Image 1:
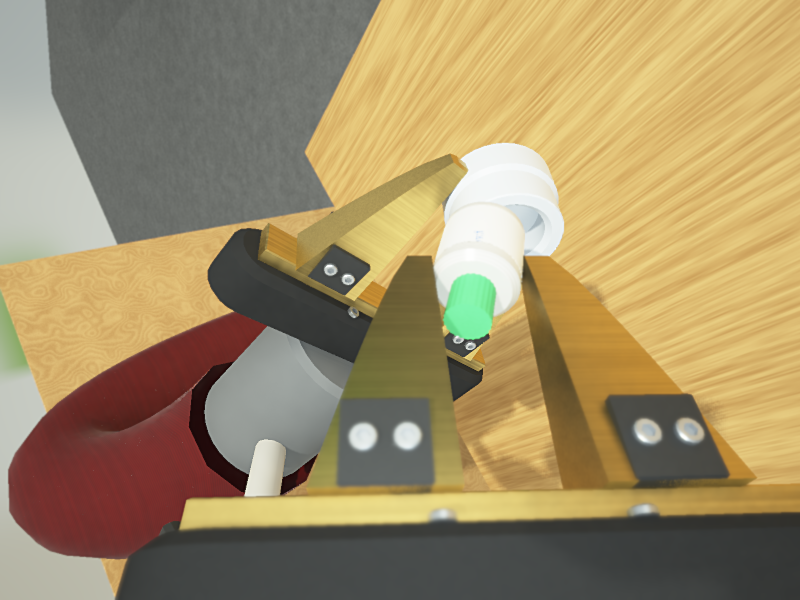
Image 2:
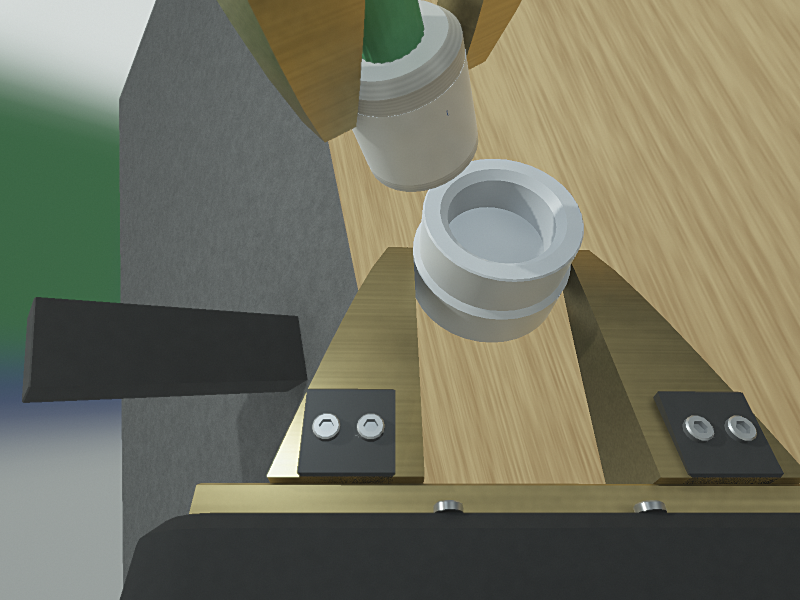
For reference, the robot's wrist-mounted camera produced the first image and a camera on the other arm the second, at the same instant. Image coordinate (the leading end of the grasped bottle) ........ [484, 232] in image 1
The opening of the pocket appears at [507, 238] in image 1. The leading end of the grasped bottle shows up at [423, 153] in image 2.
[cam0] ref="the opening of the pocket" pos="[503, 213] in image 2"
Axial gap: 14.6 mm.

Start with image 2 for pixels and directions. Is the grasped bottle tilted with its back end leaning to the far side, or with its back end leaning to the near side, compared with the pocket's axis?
Near side
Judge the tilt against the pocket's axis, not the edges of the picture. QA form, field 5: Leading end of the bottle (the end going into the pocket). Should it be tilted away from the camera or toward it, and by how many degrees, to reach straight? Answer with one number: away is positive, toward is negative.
-8°
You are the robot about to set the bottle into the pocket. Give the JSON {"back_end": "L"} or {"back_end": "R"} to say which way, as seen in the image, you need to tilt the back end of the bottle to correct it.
{"back_end": "R"}
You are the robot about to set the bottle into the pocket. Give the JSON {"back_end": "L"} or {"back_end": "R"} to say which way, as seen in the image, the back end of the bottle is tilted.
{"back_end": "L"}
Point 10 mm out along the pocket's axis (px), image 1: [513, 259]
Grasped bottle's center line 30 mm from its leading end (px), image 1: [472, 296]
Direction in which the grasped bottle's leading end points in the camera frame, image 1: [0.23, -0.65, 0.72]
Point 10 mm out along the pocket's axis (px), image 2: [513, 183]
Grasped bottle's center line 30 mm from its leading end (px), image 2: [385, 25]
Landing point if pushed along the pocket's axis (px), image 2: [419, 200]
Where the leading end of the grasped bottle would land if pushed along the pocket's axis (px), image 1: [478, 202]
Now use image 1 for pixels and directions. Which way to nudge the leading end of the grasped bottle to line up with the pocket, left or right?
Right
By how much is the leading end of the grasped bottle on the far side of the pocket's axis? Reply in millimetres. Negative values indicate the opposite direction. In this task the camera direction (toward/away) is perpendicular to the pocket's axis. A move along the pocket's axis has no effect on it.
-19
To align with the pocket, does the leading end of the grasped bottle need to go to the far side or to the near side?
Far side
